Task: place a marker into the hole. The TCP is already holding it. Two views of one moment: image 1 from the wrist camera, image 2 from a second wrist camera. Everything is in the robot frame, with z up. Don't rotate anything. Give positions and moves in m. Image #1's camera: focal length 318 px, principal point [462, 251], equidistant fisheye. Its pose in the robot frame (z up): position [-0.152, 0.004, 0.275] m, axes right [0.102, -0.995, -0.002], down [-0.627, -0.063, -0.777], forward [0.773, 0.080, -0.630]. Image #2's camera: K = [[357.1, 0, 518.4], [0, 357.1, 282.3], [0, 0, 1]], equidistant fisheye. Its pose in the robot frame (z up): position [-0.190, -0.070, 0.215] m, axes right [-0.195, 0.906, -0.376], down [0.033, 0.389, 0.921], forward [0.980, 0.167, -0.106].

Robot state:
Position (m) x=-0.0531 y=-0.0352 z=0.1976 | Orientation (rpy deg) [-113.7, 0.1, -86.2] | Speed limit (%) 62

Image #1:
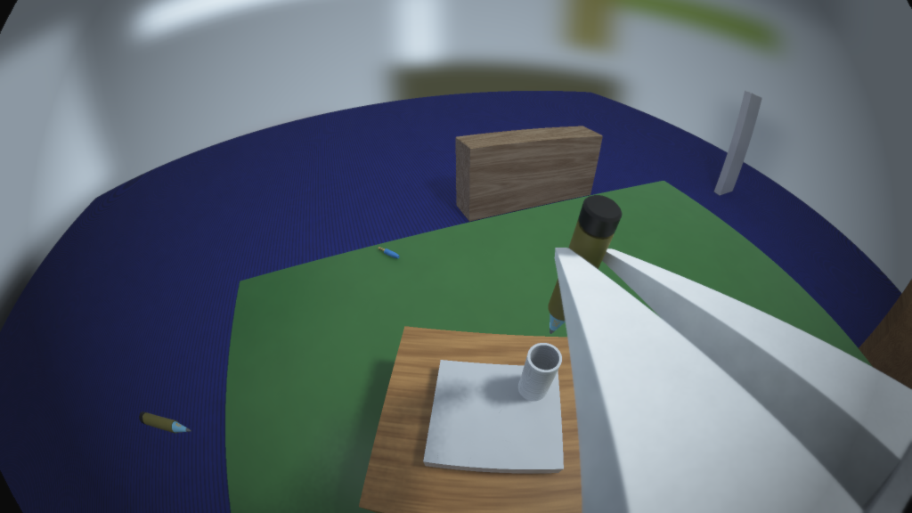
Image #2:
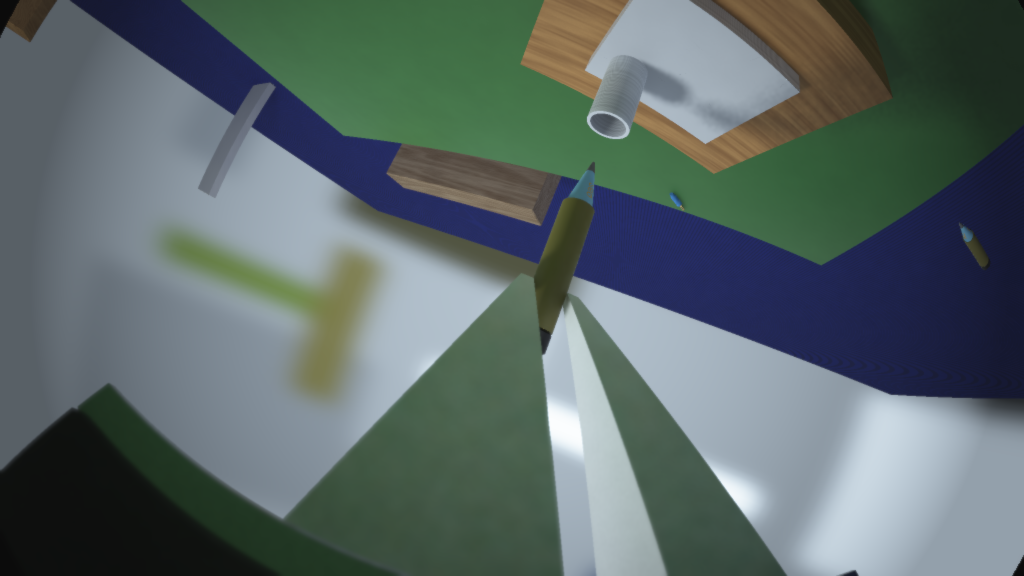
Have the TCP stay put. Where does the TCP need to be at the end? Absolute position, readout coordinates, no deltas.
x=-0.0531 y=-0.0352 z=0.1976
